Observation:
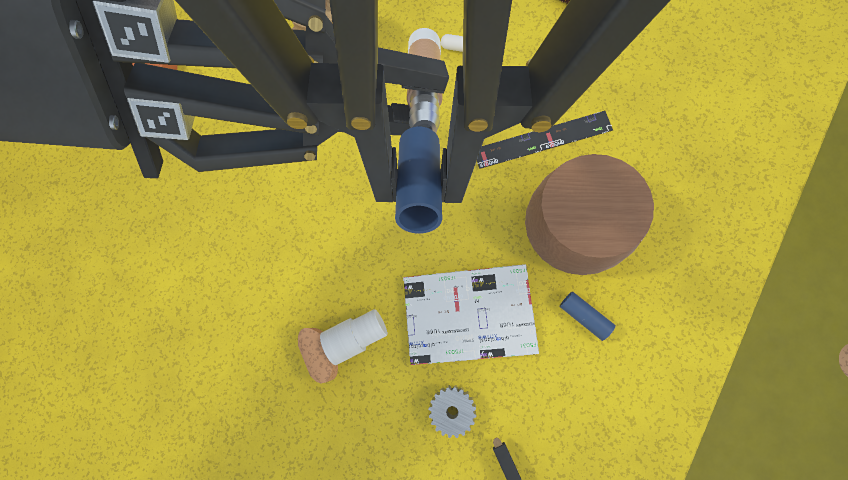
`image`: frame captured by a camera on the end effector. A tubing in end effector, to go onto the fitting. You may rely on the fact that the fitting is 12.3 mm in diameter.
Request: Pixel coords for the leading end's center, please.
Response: (419, 142)
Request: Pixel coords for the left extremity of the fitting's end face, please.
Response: (412, 130)
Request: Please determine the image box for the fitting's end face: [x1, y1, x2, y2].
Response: [412, 119, 436, 139]
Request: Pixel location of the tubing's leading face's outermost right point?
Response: (439, 142)
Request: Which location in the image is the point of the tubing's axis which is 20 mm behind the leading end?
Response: (419, 179)
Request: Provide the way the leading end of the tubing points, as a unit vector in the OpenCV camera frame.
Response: [0.00, -0.79, 0.61]
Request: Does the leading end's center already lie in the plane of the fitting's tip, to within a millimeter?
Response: No
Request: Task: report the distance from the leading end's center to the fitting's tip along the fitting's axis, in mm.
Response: 7.7
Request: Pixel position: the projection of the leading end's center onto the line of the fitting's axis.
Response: (424, 142)
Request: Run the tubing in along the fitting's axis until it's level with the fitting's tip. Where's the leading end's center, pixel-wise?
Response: (419, 129)
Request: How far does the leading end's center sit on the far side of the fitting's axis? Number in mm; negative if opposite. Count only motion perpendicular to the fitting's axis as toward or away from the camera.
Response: -0.1
